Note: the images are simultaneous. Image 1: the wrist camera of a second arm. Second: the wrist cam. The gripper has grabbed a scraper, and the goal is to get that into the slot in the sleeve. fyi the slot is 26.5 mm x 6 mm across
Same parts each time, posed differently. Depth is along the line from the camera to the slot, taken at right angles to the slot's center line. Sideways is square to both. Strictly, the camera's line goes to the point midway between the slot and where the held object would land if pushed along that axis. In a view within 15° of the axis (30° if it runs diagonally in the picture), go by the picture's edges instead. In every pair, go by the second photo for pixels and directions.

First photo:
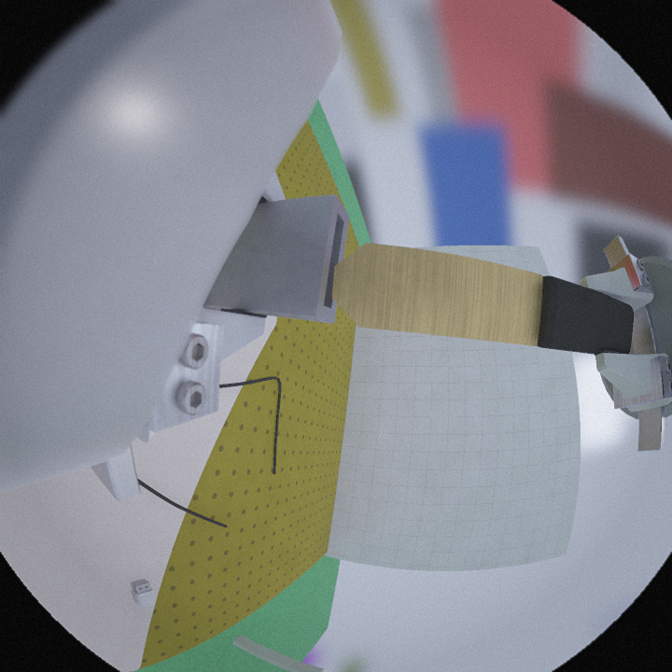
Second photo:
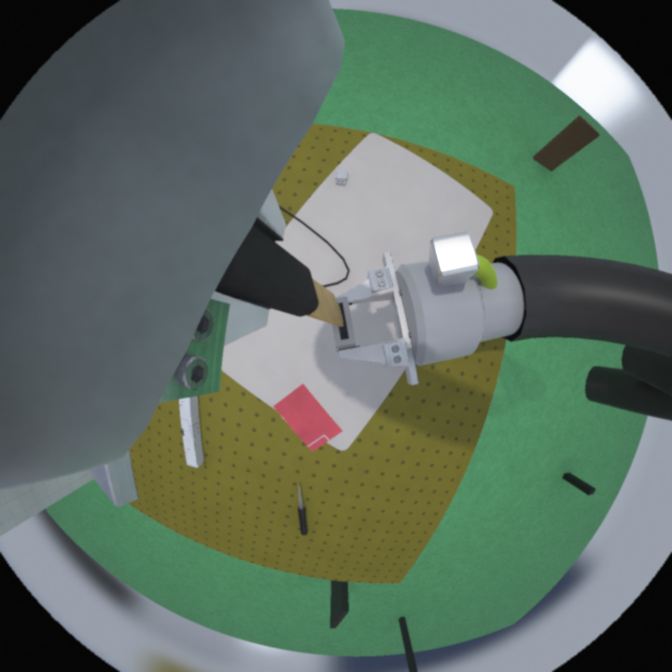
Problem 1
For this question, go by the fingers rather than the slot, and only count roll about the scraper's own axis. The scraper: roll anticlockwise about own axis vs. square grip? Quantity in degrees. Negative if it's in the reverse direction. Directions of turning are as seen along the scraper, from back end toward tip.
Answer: 25.1
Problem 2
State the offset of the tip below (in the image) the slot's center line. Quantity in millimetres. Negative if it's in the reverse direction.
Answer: -6
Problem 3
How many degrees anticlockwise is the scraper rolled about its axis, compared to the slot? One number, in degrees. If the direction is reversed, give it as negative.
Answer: 6.1
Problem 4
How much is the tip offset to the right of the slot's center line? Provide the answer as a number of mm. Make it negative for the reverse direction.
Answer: -1
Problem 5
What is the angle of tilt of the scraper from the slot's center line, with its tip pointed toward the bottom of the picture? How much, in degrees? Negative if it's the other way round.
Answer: -4.6
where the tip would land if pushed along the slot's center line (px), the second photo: (340, 312)
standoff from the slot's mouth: 1 mm

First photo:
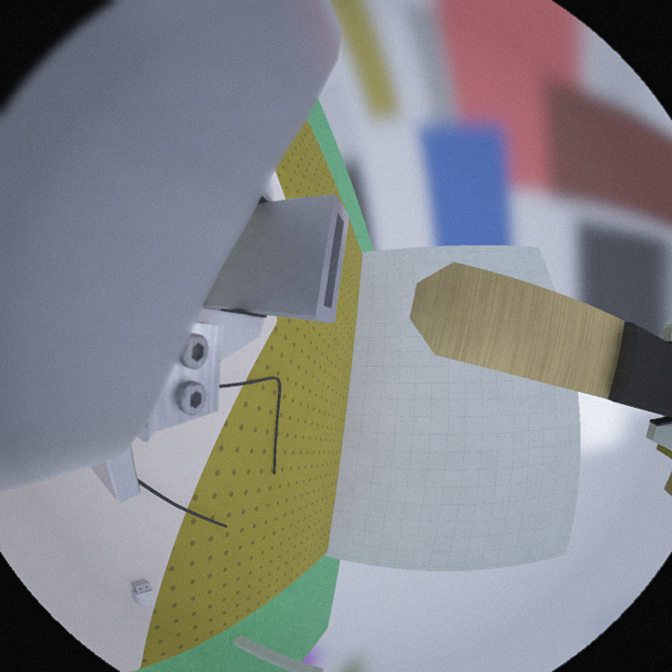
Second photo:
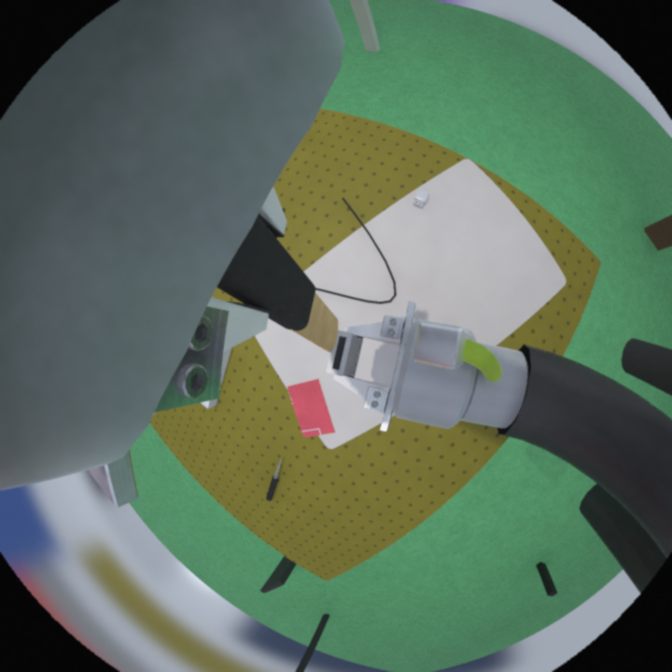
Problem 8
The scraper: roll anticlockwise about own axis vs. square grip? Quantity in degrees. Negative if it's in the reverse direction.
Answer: 0.0
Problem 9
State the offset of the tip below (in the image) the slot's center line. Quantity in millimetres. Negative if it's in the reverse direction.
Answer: -9
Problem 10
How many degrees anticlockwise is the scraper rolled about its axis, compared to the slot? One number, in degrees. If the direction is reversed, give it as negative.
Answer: 3.6
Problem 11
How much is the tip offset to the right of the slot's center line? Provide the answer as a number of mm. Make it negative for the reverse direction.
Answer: 4
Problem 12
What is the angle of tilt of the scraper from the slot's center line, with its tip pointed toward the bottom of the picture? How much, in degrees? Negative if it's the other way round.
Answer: 5.5
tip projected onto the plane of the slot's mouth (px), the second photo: (343, 341)
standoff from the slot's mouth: 22 mm

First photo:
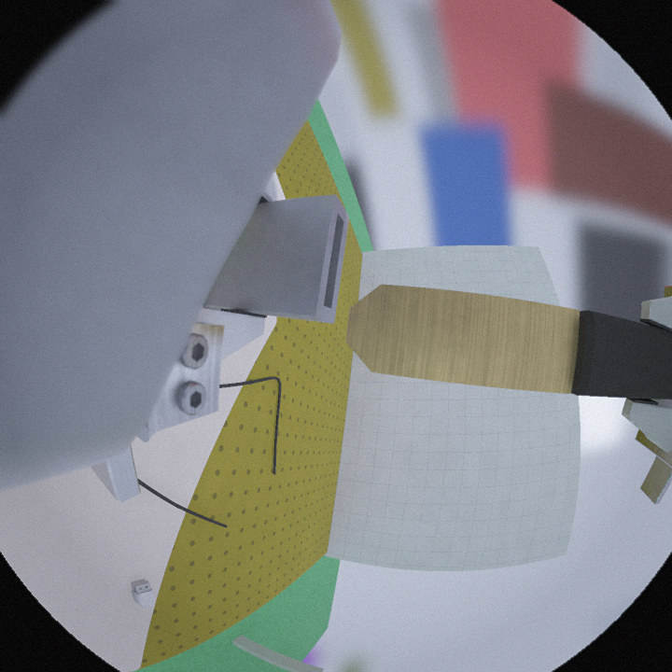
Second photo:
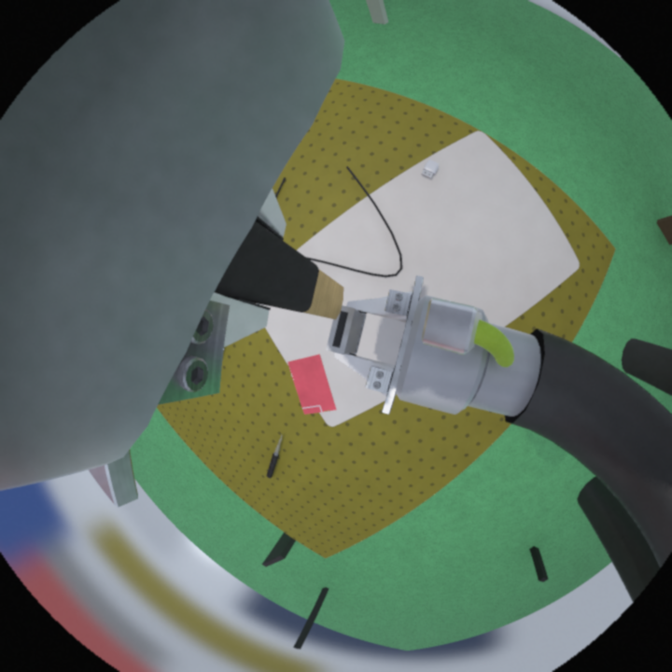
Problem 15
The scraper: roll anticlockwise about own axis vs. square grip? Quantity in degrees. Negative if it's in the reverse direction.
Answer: -5.6
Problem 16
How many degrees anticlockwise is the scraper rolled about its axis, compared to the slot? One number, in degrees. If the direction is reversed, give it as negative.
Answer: 0.5
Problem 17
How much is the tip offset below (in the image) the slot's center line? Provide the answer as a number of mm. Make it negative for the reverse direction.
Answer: -17
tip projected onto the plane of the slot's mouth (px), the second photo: (343, 305)
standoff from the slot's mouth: 6 mm

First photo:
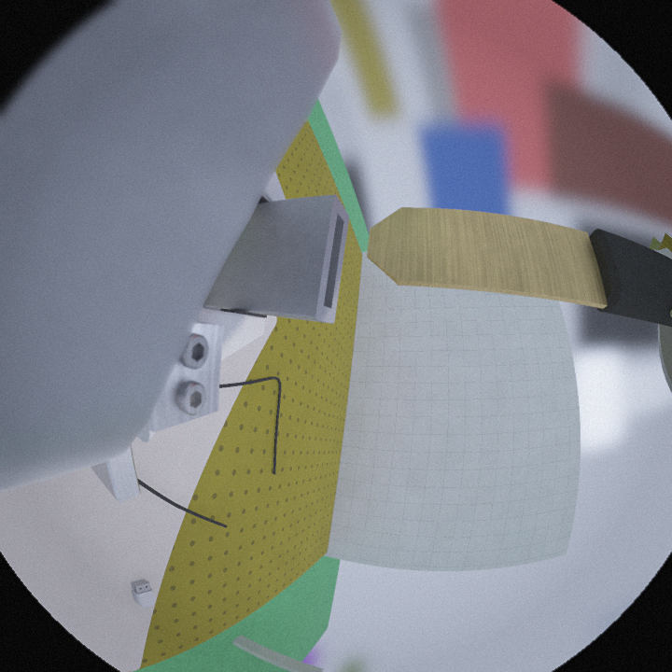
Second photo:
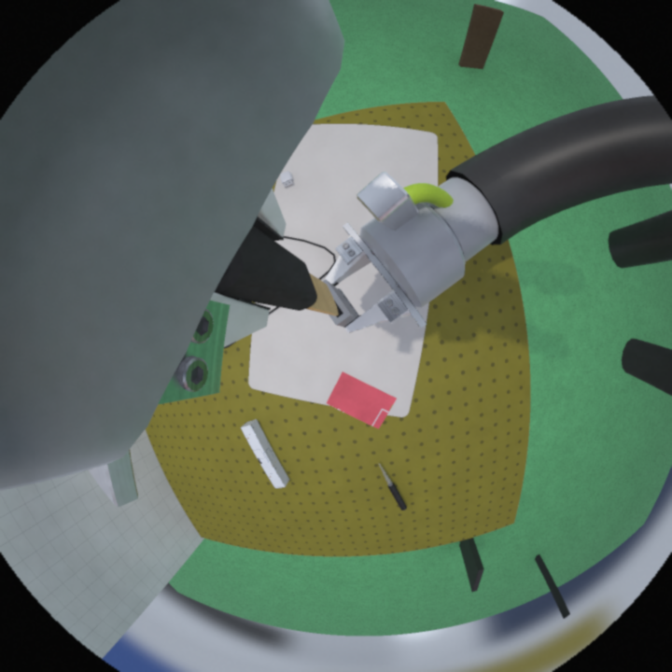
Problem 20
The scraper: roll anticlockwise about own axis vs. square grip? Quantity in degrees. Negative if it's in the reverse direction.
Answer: 28.9
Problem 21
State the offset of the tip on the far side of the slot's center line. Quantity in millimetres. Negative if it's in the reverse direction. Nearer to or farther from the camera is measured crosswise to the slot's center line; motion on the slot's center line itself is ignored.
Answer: -5
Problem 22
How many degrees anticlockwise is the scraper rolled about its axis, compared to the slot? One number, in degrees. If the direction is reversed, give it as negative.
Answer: -14.1
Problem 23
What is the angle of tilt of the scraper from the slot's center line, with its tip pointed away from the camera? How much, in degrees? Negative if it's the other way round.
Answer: 3.0
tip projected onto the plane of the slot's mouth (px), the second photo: (337, 303)
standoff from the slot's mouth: 10 mm

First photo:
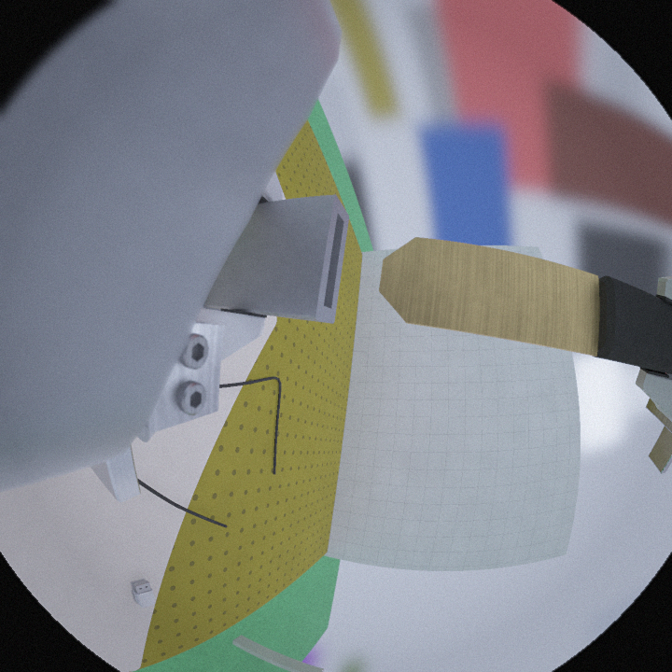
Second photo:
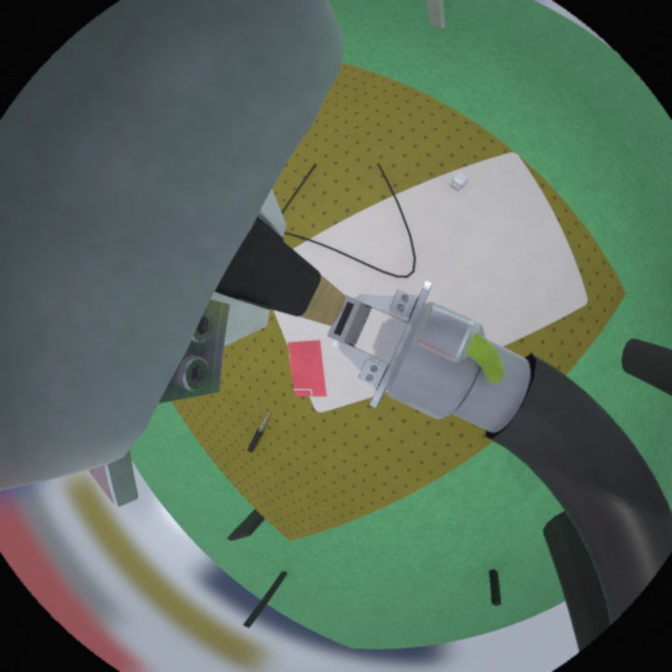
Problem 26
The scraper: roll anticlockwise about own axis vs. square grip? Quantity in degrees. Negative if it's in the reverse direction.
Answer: -18.5
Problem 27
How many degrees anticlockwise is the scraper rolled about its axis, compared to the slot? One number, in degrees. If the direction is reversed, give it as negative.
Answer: -2.2
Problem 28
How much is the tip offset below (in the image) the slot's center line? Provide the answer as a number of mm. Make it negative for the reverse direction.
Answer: -3
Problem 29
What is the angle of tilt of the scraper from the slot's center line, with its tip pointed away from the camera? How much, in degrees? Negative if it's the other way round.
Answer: 0.0
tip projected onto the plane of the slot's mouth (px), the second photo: (344, 314)
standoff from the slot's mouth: 13 mm
